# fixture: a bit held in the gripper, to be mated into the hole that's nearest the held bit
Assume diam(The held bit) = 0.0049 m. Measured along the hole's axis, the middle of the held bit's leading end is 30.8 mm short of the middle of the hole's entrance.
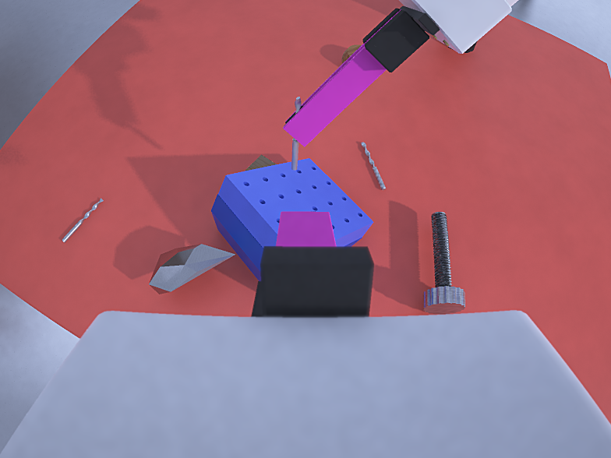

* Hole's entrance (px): (281, 196)
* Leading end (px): (294, 168)
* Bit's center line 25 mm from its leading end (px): (295, 142)
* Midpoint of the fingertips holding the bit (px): (295, 133)
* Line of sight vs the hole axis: 55 deg
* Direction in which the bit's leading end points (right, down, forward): [-0.04, 0.70, 0.72]
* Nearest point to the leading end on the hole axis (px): (296, 168)
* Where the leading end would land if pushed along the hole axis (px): (279, 196)

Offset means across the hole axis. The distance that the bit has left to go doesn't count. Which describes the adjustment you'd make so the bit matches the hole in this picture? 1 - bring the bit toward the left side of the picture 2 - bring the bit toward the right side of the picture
2

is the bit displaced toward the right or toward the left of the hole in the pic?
toward the left

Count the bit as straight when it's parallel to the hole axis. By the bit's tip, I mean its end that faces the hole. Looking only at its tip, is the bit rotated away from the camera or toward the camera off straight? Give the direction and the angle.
Away from the camera, 8°

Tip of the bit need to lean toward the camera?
Yes

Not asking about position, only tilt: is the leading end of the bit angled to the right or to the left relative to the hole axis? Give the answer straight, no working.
Right

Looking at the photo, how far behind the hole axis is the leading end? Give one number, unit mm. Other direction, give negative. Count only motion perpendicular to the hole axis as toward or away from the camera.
-1.7
